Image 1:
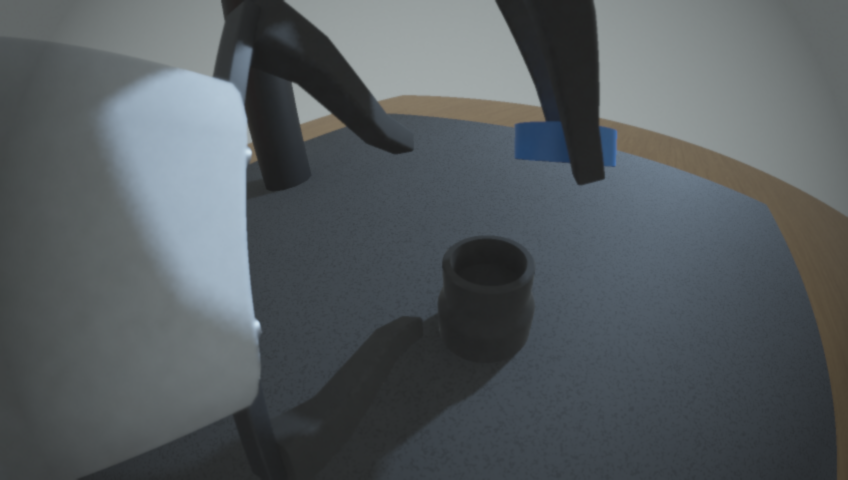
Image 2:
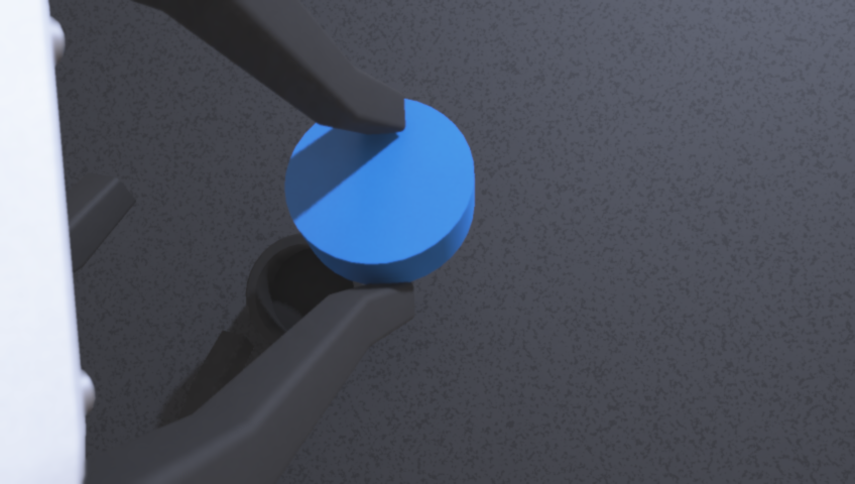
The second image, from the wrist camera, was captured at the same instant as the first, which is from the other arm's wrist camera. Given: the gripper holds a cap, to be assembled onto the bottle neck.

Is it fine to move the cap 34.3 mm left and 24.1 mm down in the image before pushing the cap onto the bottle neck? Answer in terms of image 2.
Not yet. Swing the cap's back end 18° down in the image, pivoting on its leading end. Then make that move, and slide it straight on.
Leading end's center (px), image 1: (565, 161)
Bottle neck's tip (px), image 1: (489, 260)
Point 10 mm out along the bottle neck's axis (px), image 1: (490, 241)
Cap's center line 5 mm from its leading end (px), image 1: (565, 150)
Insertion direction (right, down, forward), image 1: [0.07, 0.80, 0.59]
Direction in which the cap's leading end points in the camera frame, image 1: [0.02, 0.95, 0.32]
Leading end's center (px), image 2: (387, 204)
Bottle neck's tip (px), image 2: (304, 293)
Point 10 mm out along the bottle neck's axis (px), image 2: (295, 293)
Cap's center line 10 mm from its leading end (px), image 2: (382, 186)
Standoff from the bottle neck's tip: 38.4 mm
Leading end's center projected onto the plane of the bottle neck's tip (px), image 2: (404, 222)
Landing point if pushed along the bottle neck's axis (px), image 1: (554, 233)
